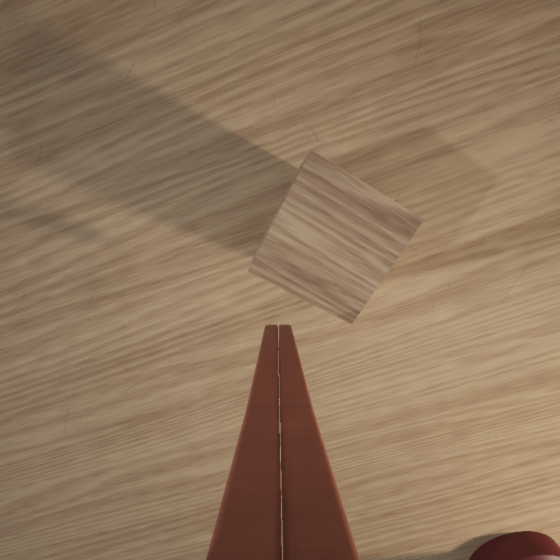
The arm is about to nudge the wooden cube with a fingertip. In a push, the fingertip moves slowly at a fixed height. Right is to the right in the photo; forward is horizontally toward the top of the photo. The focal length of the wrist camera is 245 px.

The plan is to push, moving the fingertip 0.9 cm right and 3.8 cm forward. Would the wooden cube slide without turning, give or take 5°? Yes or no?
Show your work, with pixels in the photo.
The push goes from (278, 328) to (298, 253).
In the photo, it goes mostly up.
The center of mass is at (322, 237). Projected to the push's height, it's at (328, 242).
The push's line passes left of the center of mass.
Pushing up, left of the center of mass, turns it clockwise.
Answer: No

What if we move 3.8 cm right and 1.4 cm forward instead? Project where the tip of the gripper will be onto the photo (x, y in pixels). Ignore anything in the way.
(357, 302)
